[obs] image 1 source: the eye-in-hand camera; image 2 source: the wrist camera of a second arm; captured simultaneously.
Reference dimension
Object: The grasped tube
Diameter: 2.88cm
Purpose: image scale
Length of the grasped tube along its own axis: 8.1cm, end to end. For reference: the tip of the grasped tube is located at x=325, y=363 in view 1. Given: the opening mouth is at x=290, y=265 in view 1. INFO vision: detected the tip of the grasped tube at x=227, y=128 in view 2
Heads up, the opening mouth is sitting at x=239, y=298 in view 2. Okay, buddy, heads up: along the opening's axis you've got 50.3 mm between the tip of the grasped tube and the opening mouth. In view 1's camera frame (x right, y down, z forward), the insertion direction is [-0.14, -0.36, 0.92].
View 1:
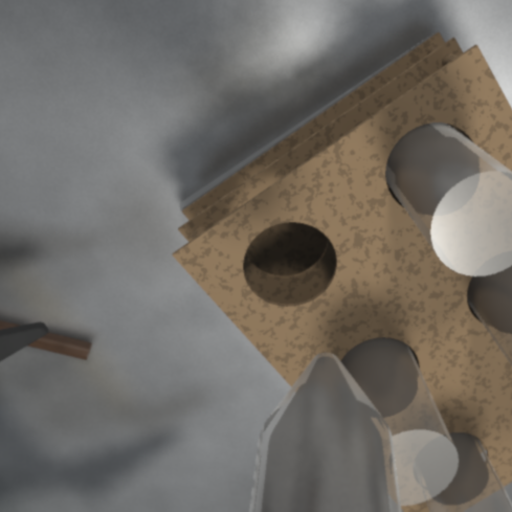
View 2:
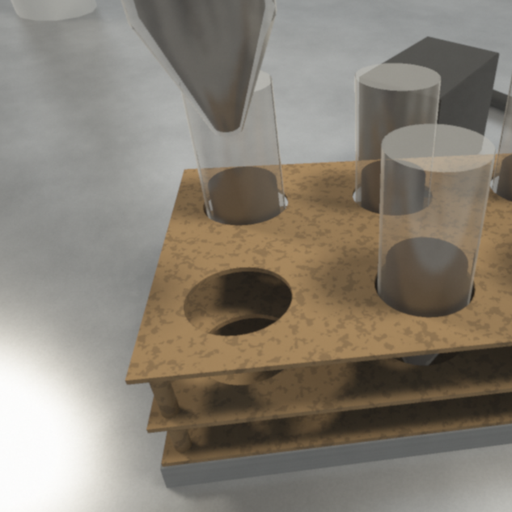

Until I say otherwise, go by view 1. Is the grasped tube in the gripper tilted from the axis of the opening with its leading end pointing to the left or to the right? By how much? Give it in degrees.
Right, 8 deg
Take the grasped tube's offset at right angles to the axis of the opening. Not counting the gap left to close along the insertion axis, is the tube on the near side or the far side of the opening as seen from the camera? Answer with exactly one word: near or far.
far
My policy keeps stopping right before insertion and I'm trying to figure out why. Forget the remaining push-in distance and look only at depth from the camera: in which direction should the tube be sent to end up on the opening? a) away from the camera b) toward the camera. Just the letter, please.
b
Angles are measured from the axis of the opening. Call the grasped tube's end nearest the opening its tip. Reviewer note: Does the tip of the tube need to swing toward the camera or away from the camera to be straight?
The tip needs to swing 3° away from the camera.
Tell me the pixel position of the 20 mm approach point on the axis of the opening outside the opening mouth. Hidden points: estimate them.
x=296, y=296
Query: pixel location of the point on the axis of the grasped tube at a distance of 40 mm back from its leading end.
x=325, y=503
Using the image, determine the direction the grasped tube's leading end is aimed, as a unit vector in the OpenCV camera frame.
[0.00, -0.43, 0.90]
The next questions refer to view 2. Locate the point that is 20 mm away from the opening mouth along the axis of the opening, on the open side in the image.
x=227, y=242
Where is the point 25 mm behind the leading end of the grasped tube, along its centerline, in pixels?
x=204, y=16
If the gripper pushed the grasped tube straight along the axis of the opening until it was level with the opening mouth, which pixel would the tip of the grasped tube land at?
x=255, y=292
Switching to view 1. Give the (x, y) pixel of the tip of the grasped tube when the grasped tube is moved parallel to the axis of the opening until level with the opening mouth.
x=304, y=270
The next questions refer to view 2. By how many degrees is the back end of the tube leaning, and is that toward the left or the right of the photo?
2°, toward the left.
